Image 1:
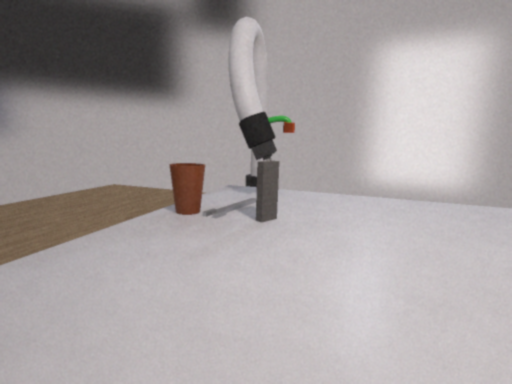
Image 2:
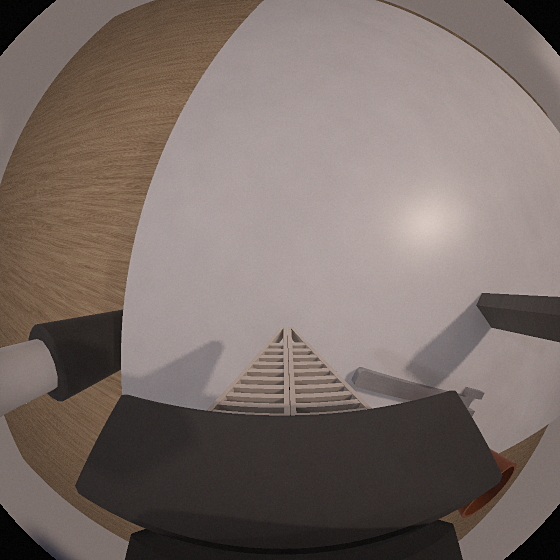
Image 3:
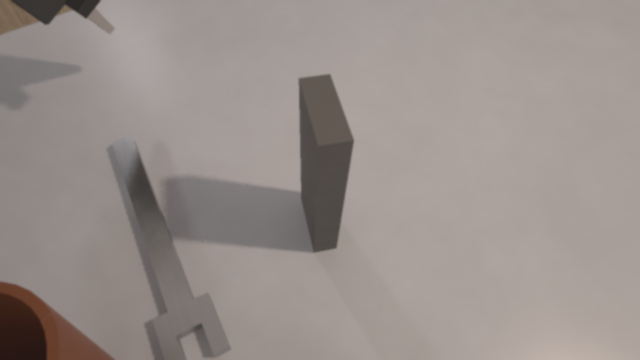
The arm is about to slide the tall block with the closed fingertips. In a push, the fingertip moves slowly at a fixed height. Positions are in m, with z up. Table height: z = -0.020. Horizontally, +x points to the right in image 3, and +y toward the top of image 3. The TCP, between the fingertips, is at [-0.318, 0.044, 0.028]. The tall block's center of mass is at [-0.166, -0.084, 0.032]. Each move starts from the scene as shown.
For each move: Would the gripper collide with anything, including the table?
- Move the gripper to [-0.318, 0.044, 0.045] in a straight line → No
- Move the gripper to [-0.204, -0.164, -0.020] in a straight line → Yes
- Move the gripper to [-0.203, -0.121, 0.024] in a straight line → No
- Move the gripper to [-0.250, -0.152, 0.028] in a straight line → Yes
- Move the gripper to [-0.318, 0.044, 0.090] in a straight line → No
